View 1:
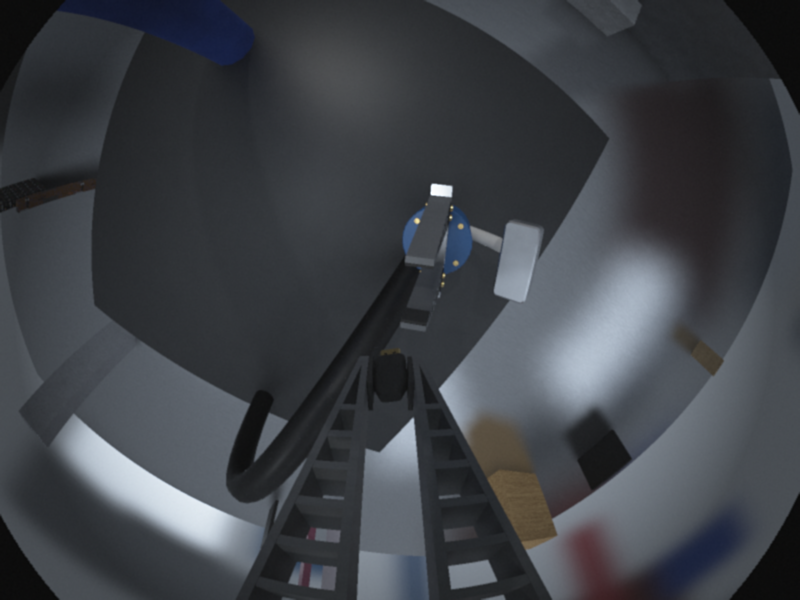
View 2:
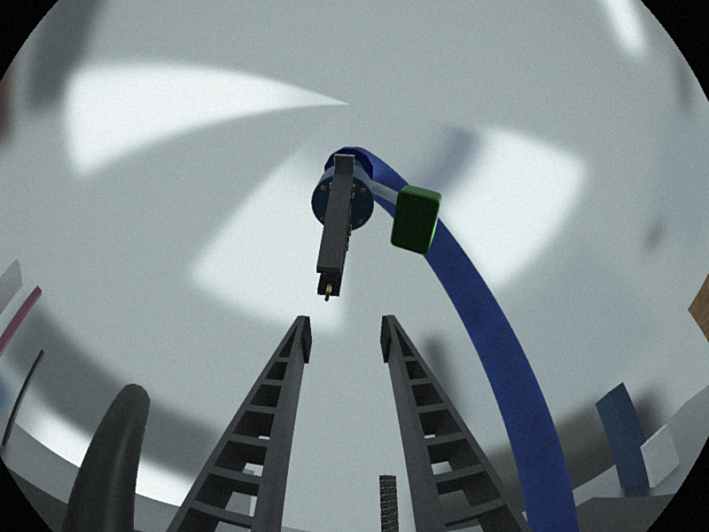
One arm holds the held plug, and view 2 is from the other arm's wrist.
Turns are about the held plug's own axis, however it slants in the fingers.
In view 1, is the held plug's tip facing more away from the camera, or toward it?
Away

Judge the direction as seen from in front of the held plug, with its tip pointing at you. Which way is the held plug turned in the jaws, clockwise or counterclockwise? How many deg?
10° clockwise
